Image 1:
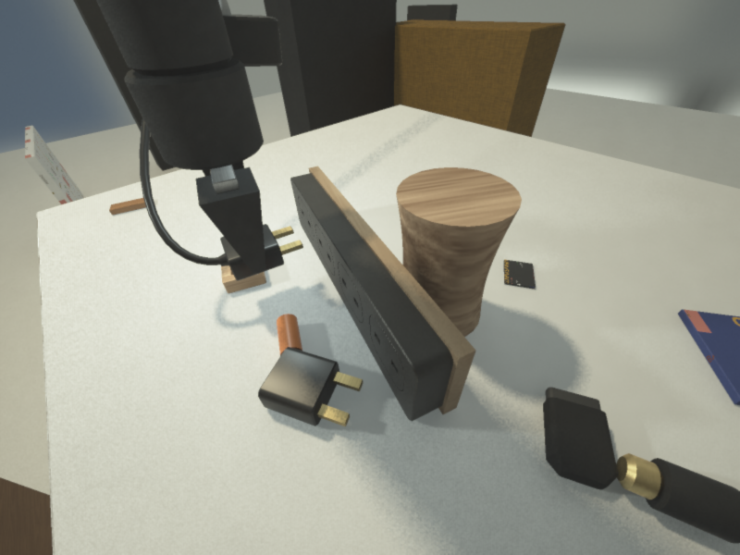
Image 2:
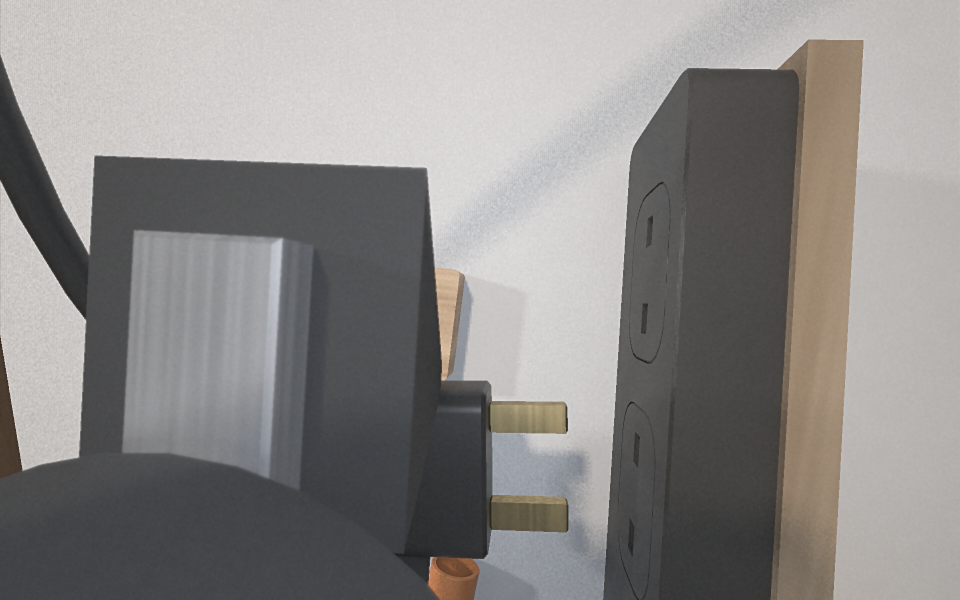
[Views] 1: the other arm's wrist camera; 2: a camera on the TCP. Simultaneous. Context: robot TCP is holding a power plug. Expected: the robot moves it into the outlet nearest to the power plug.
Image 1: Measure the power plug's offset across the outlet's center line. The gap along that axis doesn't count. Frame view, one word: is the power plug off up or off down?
up

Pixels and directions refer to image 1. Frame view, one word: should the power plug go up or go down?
down

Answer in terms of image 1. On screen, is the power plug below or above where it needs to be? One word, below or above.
above

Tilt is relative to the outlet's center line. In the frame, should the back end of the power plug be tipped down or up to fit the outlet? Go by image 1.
up

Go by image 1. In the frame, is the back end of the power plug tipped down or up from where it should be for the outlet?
down

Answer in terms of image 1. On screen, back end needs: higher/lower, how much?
Higher, 2°

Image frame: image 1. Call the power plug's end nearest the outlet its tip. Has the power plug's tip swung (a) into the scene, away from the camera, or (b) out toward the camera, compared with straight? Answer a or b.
a
